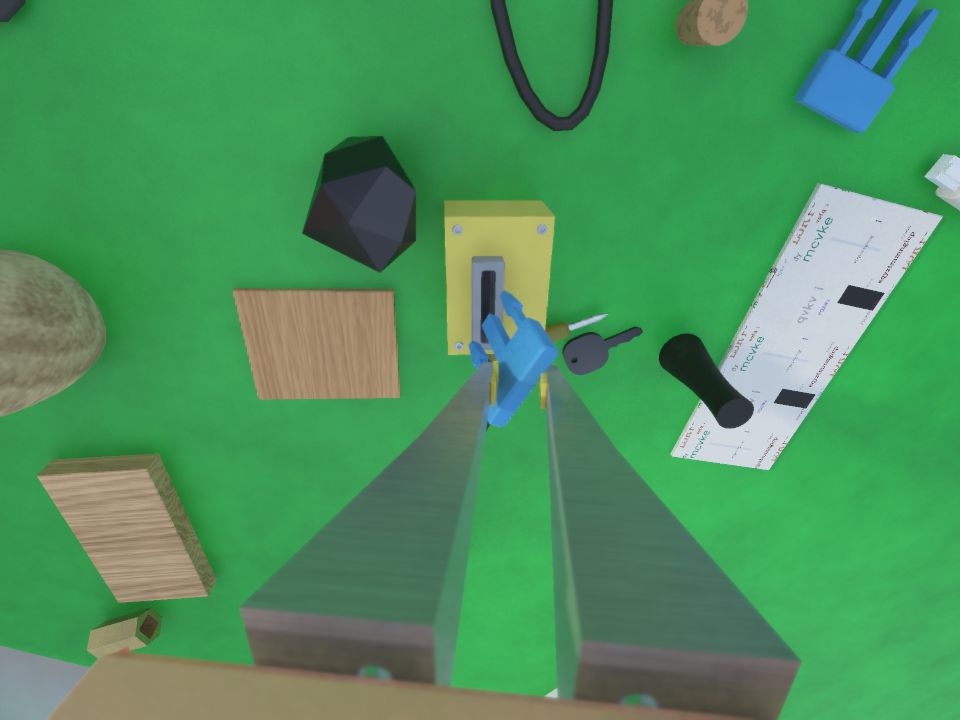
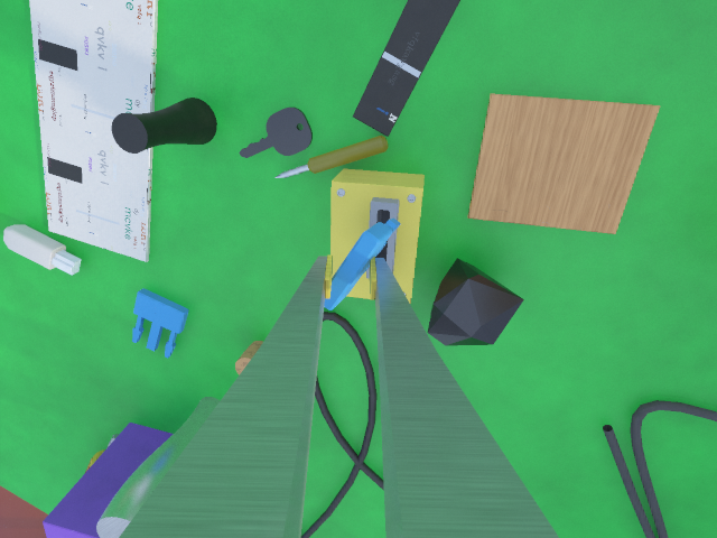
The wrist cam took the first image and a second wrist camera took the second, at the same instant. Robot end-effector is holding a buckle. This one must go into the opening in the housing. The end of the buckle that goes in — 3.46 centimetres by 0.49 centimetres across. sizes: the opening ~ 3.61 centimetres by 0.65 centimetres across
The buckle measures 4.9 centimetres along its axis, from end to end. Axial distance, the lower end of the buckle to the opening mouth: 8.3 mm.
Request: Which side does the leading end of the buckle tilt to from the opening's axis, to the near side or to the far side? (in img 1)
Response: near side
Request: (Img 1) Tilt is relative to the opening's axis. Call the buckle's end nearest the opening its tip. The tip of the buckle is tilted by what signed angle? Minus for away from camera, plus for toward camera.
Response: +8°
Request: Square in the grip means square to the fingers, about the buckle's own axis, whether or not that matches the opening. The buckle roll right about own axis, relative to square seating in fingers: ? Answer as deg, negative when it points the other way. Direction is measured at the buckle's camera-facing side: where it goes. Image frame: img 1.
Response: 32
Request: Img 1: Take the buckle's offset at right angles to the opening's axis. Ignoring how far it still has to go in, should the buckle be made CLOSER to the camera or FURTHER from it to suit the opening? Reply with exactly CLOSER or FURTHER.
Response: CLOSER
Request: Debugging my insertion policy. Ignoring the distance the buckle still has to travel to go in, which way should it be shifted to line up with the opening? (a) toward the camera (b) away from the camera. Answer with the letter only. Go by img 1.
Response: a
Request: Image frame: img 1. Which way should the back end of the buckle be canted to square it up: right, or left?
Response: It should be canted left.
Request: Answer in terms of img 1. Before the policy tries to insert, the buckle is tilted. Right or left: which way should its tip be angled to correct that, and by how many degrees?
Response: Right, 8 degrees
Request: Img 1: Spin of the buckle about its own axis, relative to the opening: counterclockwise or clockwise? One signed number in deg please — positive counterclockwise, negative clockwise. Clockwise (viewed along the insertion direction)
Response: -30
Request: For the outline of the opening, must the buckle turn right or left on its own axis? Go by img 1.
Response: left
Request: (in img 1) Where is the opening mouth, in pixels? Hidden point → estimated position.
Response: [487, 308]
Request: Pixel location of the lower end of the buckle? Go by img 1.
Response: [489, 320]
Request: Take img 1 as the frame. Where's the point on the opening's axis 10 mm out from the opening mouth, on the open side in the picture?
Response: [489, 317]
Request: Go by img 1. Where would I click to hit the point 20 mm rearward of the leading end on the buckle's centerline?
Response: [501, 345]
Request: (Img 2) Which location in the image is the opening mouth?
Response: [381, 242]
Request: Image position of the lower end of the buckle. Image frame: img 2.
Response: [379, 244]
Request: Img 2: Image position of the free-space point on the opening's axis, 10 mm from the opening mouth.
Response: [379, 250]
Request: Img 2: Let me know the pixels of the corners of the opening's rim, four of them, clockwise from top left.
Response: [377, 209], [390, 210], [385, 274], [373, 273]
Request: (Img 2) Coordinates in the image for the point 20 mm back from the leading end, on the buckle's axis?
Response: [368, 254]
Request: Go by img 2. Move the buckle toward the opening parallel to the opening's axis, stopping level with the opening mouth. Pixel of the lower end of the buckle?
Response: [381, 238]
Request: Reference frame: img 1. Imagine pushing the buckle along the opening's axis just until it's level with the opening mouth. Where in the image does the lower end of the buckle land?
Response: [488, 313]
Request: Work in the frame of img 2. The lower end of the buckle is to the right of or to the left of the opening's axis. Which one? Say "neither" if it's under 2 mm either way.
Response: neither
